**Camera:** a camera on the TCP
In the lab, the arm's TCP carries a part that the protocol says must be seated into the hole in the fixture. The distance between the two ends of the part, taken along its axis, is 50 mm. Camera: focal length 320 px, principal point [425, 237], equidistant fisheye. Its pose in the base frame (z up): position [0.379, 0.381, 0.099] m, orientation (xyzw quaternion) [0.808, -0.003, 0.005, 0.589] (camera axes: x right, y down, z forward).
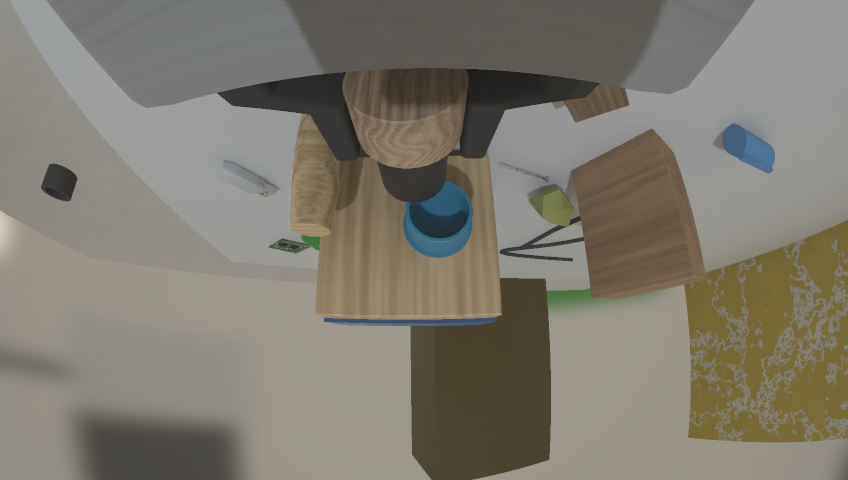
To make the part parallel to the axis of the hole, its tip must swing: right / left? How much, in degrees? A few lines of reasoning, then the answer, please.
Tip at [413, 173]
30 mm back along its center line: [409, 123]
If it were straight, that would be at [410, 124]
The difference has a component of 1.7 px left
At about 3.4 px/mm, that's 1.7 / 3.4 = 0.5 mm
Its tail end leans asin(0.5 / 30) = 1° that way, so its tip points right
Final answer: Left, 1°

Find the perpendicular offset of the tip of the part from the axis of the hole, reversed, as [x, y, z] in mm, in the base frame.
[9.9, 0.0, 8.2]

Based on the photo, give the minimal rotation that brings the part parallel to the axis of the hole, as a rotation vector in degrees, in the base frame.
[1, 0, -1]

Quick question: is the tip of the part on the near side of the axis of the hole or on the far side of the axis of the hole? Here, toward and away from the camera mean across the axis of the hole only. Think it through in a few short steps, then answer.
Tip at [413, 173], hole at [439, 209]
Gap along the axis ≈ 15.6 mm
Pushed straight in, it lands at [415, 191]
Its miss has a component of 17.4 px to the far side
Scale that way ≈ 2.19 px/mm
Offset = 17.4 / 2.19 = 7.9 mm
Final answer: Far side

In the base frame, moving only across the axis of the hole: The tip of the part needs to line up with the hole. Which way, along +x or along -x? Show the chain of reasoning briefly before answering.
Move right ≈ 10.1 mm, along [1.00, 0.00, 0.03]
Move to the far side ≈ -8.0 mm, along [0.03, 0.00, -1.00]
x: 10.1 × 1.0 + -8.0 × 0.03 = 9.9 mm
Final answer: +x

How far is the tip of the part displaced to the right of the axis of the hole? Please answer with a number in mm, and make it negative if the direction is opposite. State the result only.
-10.1

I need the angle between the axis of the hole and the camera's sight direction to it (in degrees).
23°

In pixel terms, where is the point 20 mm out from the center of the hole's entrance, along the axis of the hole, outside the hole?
[441, 187]

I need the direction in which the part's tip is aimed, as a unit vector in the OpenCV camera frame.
[0.01, 0.32, 0.95]
